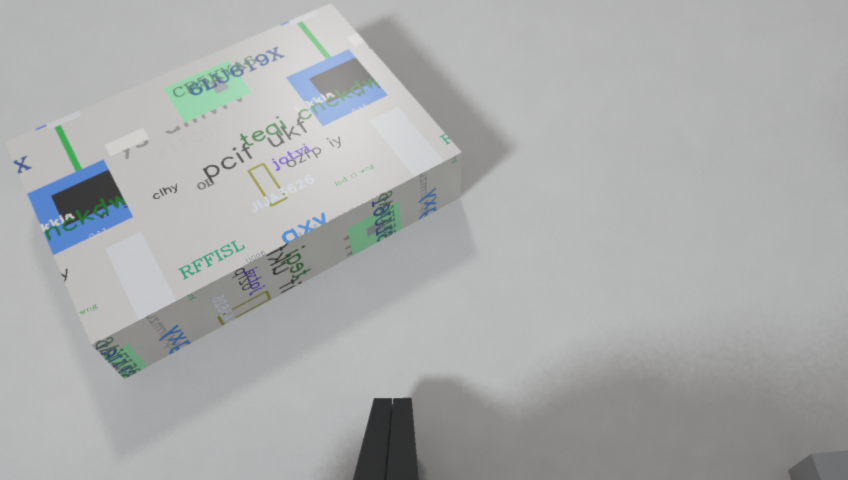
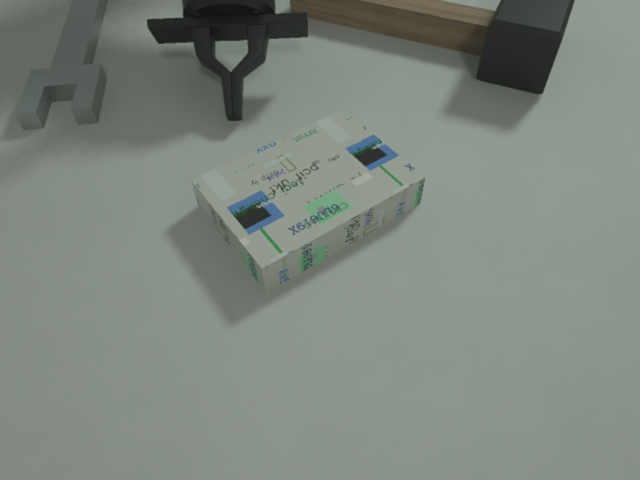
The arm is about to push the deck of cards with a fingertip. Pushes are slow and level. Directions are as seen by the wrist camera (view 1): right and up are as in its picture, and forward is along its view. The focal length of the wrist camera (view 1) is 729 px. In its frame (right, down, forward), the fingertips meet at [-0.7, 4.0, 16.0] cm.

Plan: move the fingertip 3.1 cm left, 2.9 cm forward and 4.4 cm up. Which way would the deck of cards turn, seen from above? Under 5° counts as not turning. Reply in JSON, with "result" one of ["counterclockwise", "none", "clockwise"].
{"result": "none"}

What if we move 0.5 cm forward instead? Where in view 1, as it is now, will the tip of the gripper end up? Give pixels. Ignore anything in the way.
[395, 416]
